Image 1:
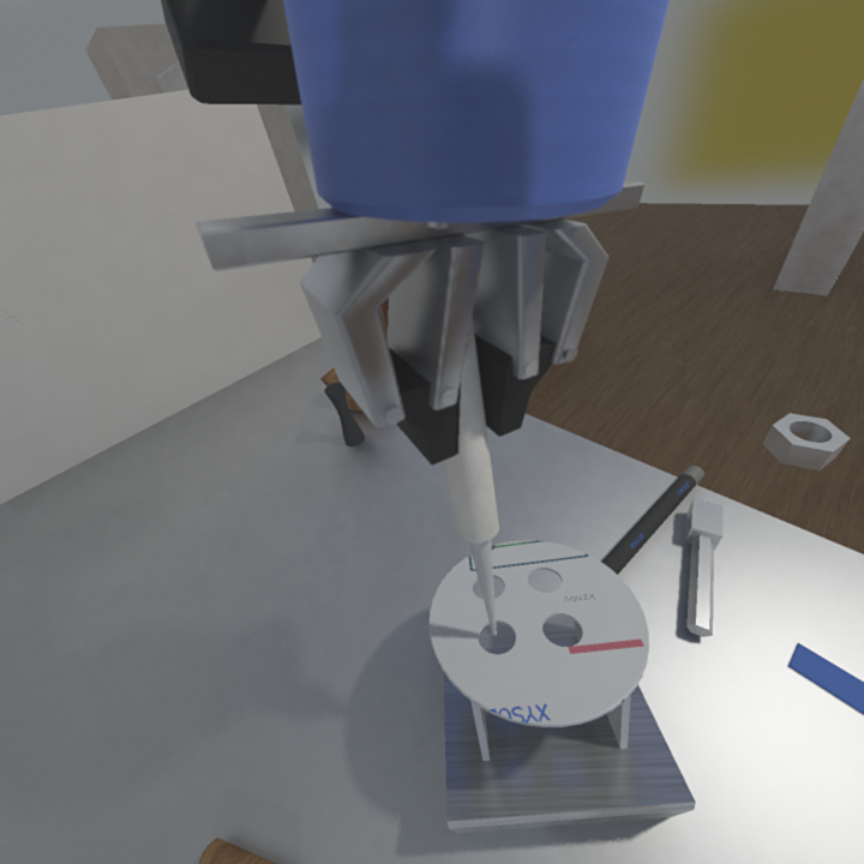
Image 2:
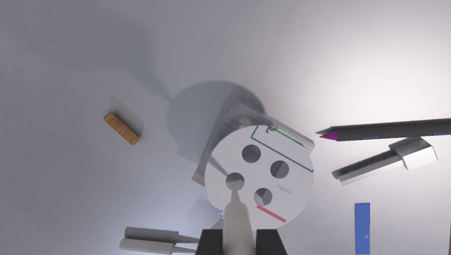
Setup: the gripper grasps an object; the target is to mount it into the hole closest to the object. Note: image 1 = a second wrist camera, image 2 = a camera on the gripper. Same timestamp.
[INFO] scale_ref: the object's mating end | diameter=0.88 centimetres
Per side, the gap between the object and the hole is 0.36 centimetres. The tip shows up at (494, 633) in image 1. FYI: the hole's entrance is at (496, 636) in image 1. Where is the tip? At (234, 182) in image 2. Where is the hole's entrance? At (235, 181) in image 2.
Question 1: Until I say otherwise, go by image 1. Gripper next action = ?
It's lined up and straight, so guide it straight in.
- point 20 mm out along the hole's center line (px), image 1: (491, 602)
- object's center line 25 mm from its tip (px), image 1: (487, 589)
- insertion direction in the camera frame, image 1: [0.17, 0.90, 0.39]
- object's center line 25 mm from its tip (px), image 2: (234, 194)
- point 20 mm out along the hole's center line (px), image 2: (236, 190)
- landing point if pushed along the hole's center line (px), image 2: (233, 181)
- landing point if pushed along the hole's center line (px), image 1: (495, 637)
